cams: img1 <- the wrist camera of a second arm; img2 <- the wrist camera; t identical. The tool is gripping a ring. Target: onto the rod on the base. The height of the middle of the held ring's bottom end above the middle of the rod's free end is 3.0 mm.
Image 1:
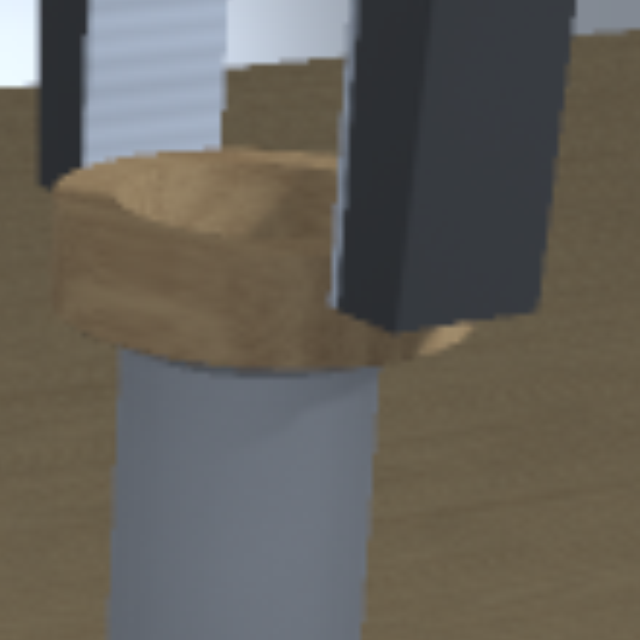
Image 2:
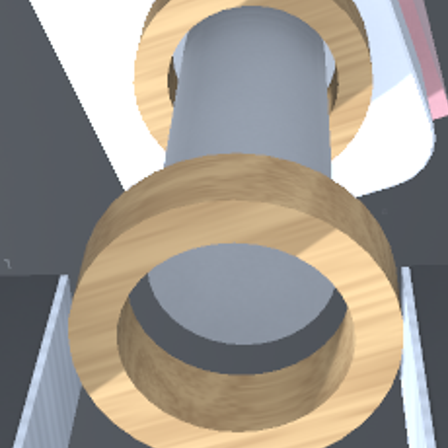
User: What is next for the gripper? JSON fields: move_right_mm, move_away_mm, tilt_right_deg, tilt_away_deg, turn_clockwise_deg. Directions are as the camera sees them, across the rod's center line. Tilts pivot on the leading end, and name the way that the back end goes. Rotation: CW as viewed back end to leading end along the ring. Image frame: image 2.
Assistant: {"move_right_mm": 0.3, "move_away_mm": -0.7, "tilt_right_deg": 0, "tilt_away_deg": 0, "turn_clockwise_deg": 0}
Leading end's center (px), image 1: (259, 308)
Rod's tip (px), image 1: (250, 339)
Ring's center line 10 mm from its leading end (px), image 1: (265, 203)
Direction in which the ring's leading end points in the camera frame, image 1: [0.00, 0.95, 0.30]
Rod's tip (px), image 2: (242, 269)
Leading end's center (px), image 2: (239, 288)
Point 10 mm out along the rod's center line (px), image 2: (239, 319)
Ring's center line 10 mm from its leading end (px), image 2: (236, 339)
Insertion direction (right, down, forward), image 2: [0.00, -0.48, 0.88]
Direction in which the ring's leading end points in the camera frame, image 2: [0.00, -0.48, 0.88]
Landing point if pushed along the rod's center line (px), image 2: (240, 273)
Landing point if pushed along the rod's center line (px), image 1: (258, 339)
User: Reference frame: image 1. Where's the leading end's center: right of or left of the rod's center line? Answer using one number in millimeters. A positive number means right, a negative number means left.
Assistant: +1
